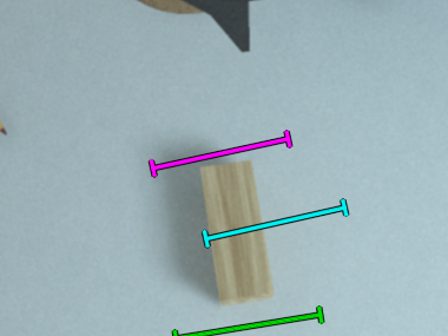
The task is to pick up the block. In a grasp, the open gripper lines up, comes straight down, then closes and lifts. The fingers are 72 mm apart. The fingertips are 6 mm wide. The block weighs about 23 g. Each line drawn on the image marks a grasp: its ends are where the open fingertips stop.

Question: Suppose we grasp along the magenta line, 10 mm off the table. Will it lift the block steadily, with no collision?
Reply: No.
